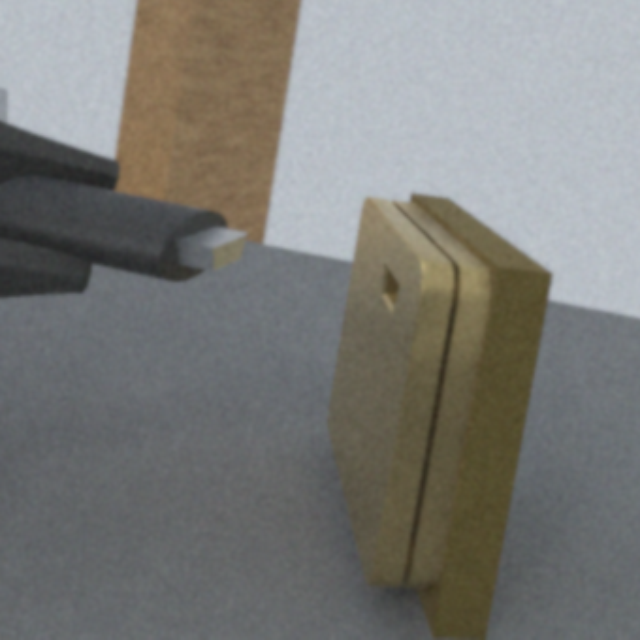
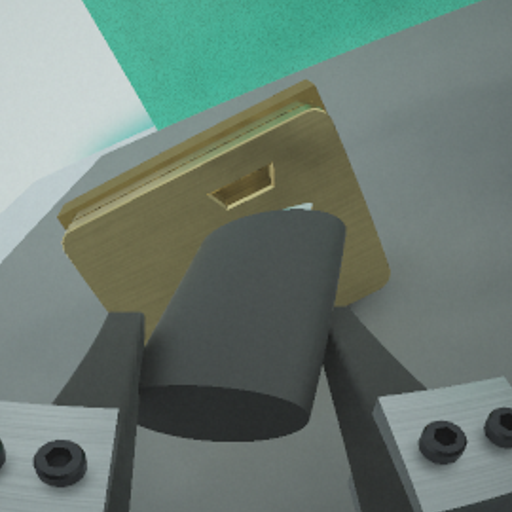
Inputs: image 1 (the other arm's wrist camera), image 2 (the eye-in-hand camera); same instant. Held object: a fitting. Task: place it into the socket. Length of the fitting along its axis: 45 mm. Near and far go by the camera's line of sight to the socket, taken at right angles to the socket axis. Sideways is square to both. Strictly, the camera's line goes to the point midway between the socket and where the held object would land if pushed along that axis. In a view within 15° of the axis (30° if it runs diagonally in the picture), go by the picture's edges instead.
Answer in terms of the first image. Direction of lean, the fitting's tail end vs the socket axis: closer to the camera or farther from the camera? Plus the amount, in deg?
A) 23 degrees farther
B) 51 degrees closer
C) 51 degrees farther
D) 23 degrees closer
A
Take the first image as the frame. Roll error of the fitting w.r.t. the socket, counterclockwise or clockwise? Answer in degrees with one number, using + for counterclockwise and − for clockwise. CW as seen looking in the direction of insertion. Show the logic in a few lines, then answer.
Across its tip, its midline runs from (227, 264) to (230, 240)
Matched to the socket, that would run from (227, 264) to (231, 240)
So it's rolled about 1° clockwise
=> -1
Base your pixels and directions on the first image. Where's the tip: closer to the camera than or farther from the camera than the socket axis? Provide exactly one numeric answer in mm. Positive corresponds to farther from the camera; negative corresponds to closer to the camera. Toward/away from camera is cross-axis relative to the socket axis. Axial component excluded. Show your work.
The first image: tip at (229, 252), socket at (389, 288)
The second image: tip at (276, 221), socket at (245, 188)
Let g be the gap along the axis, d the offset away from the first image's camera, and s the offset downward in the first image
s ≈ -3.2 mm
In the first image it looks 31.2 mm out along the axis: 0.98 g + 0.19 d = 31.2
In the second image it looks 4.0 mm across the axis (right is positive): -0.93 d + 0.38 s = 4.0
Solving: g = 32.9 mm, d = -5.6 mm
=> -5.6
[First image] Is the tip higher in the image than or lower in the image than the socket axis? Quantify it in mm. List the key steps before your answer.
Tip at (229, 252), socket at (389, 288)
Gap along the axis ≈ 32.9 mm
Pushed straight in, it lands at (396, 273)
Its miss has a component of 16.2 px up in the image
Scale that way ≈ 5.01 px/mm
Offset = 16.2 / 5.01 = 3.2 mm
=> 3.2 mm higher
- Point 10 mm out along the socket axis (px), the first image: (341, 283)
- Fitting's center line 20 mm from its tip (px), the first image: (134, 232)
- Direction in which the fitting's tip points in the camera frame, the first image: [0.97, 0.18, -0.19]
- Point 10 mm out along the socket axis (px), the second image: (249, 203)
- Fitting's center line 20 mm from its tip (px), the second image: (251, 290)
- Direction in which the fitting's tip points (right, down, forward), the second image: [0.37, -0.52, 0.77]
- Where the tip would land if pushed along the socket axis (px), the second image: (254, 166)
